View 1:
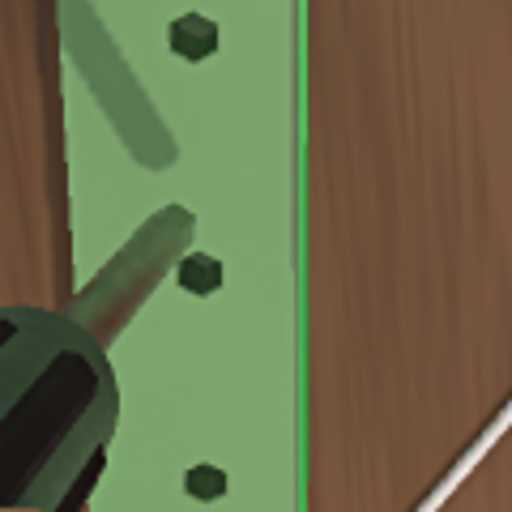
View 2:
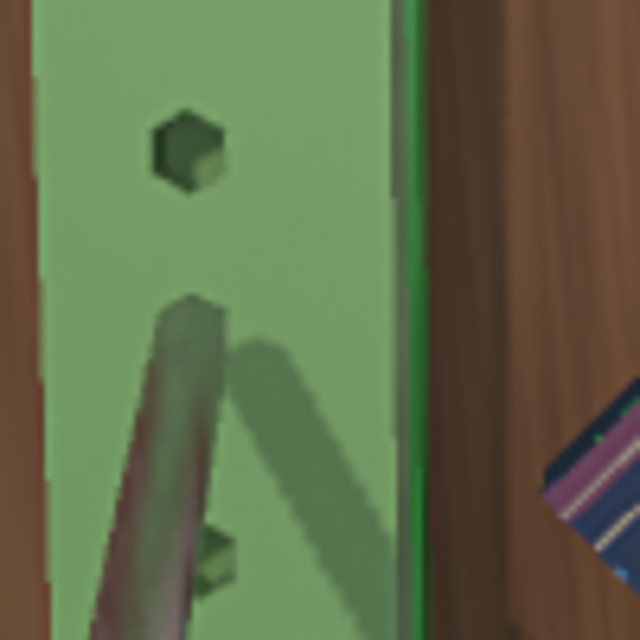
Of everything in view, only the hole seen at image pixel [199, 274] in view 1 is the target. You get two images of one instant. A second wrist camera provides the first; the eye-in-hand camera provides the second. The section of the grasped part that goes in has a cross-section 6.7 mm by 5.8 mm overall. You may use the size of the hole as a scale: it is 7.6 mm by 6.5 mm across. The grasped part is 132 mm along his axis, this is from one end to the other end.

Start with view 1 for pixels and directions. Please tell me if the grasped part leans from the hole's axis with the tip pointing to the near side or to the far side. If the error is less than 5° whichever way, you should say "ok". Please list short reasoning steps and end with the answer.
Tip at (174, 225)
50 mm back along its center line: (81, 334)
If it were straight, that would be at (118, 466)
The difference has a component of 106.7 px to the near side
At about 7.58 px/mm, that's 106.7 / 7.58 = 14.1 mm
Its back end leans asin(14.1 / 50) = 16° that way, so its tip points to the far side
Answer: Far side

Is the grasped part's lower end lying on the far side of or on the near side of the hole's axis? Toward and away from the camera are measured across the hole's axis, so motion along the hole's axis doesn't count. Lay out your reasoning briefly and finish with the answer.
Tip at (174, 225), hole at (199, 274)
Gap along the axis ≈ 10.3 mm
Pushed straight in, it lands at (183, 187)
Its miss has a component of 81.9 px to the near side
Scale that way ≈ 5.98 px/mm
Offset = 81.9 / 5.98 = 13.7 mm
Answer: Near side

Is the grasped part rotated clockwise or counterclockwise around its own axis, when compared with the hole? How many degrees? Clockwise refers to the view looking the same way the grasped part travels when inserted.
0°

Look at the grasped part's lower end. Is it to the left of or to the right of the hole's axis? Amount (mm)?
4.8 mm left

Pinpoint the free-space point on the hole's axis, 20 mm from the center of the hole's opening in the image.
(183, 356)

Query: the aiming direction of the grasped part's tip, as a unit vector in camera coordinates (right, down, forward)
[0.12, -0.10, 0.99]

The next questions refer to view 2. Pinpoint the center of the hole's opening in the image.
(188, 152)

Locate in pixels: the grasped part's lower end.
(194, 325)

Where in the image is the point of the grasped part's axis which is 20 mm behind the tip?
(175, 431)

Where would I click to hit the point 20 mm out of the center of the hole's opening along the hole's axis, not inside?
(146, 168)

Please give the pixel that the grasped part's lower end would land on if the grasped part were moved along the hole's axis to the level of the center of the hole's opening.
(213, 310)
